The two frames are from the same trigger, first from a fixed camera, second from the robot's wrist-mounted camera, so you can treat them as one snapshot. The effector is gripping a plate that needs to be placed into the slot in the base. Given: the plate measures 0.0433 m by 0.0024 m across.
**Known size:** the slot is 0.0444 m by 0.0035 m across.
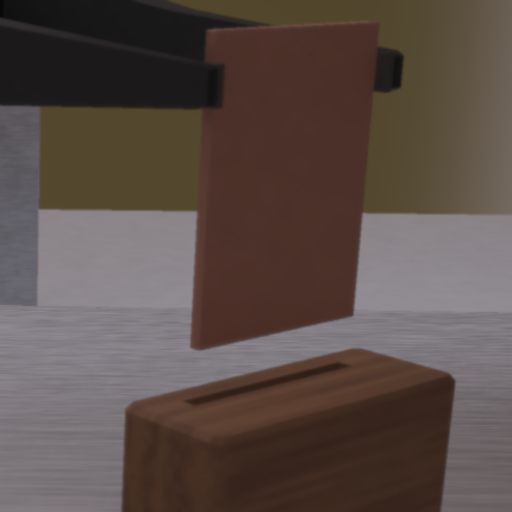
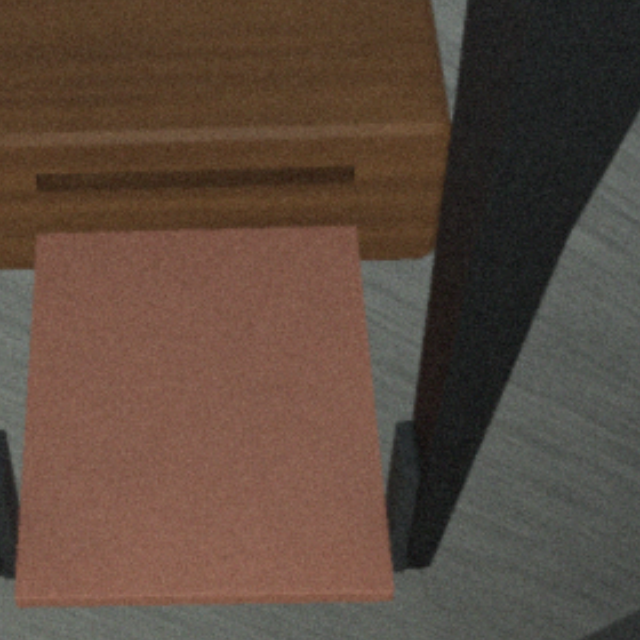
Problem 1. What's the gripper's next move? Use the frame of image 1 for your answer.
It's lined up and straight, so slide it straight in.
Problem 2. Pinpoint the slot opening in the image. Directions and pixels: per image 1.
(270, 382)
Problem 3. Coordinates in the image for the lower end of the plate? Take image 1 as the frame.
(275, 331)
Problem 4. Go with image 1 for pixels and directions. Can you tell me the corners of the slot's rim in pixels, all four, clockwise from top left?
(181, 401), (338, 362), (351, 366), (195, 405)
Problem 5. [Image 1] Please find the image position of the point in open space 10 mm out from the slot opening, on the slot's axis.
(273, 333)
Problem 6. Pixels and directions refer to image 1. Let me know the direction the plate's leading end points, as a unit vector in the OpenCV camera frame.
[-0.01, 0.94, 0.33]
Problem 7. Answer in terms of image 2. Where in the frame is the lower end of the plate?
(196, 234)
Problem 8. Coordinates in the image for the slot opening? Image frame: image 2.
(194, 179)
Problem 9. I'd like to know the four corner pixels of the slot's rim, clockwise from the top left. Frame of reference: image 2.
(35, 174), (355, 165), (353, 183), (37, 192)
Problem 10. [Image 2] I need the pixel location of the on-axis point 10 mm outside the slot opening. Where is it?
(195, 231)
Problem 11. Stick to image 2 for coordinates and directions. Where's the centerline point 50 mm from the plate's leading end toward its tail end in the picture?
(202, 546)
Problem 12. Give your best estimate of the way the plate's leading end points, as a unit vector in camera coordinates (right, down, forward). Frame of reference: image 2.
[0.01, -0.81, 0.59]
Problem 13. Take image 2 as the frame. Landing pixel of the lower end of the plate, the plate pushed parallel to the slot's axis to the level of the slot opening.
(194, 180)
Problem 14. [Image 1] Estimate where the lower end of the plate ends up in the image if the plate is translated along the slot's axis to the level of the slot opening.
(271, 383)
